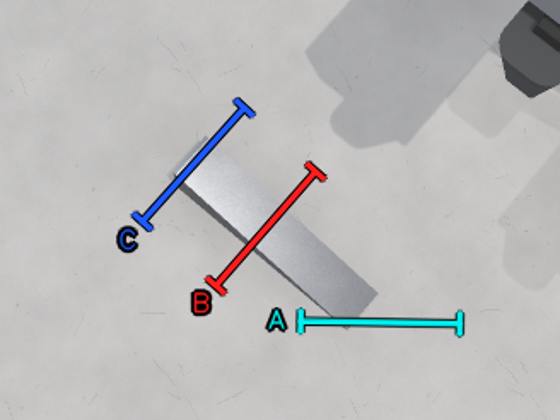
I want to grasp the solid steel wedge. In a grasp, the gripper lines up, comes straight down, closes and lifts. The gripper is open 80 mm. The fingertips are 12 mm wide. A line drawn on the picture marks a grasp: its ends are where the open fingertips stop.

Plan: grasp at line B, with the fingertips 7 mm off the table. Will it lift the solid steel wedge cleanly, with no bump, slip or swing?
Yes.
